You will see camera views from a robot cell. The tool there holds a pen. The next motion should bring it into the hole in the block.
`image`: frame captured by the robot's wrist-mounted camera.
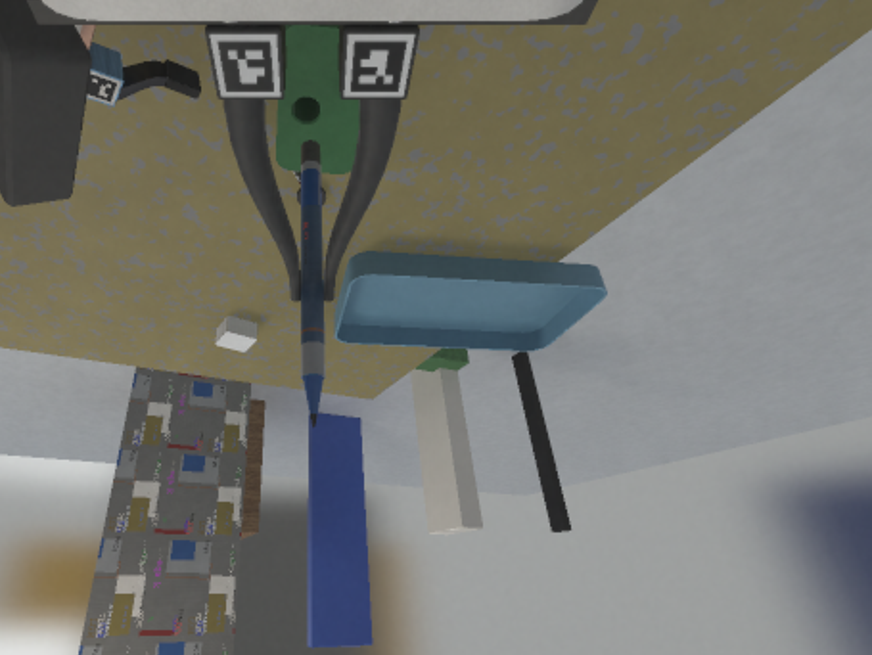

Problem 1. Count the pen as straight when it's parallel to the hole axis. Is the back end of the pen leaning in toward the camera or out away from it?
away

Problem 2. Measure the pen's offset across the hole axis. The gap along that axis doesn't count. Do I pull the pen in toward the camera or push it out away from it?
Pull it in toward the camera, 5.3 mm.

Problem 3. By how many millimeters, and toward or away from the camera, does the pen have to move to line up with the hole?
5.3 mm toward the camera.

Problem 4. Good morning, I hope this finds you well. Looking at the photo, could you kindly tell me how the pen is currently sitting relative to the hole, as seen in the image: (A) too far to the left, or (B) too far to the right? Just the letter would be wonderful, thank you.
B
